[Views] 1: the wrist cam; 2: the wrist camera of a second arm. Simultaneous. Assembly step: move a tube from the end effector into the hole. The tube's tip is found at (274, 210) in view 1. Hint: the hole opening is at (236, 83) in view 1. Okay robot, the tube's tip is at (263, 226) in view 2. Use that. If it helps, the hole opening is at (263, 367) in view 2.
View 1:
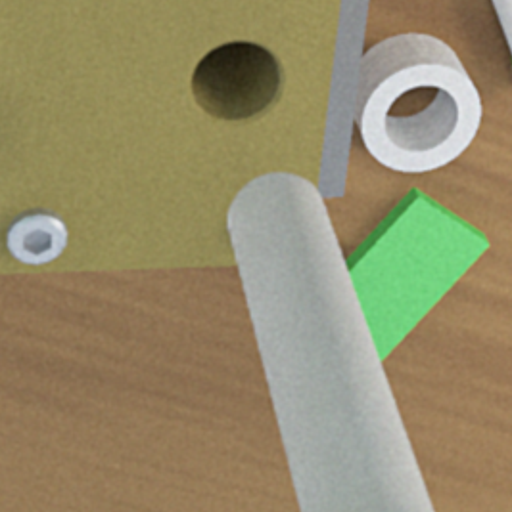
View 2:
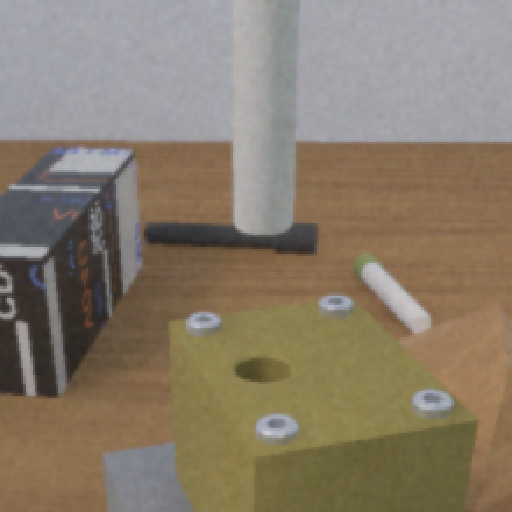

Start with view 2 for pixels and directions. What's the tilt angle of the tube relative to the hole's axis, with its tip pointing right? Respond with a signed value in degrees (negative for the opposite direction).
0
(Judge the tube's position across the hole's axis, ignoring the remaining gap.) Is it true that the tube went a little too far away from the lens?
Yes
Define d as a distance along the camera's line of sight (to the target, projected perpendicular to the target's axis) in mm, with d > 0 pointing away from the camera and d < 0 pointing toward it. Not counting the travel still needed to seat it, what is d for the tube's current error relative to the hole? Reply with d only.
0.6
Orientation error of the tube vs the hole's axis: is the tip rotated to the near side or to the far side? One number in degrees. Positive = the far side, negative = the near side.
0
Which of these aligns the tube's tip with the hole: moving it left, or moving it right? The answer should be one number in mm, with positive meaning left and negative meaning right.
-0.3
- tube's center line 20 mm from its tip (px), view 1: (312, 335)
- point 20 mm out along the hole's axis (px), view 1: (265, 178)
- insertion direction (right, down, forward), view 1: [-0.23, -0.36, 0.90]
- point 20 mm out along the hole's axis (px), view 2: (264, 256)
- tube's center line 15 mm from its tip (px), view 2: (264, 127)
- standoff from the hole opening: 24.7 mm
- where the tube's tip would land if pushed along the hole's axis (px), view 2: (261, 366)
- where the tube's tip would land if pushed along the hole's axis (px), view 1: (237, 88)
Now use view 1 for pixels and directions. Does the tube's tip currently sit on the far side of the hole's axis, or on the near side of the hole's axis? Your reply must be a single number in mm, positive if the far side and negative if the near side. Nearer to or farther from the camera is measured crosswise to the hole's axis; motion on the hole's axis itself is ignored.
0.7
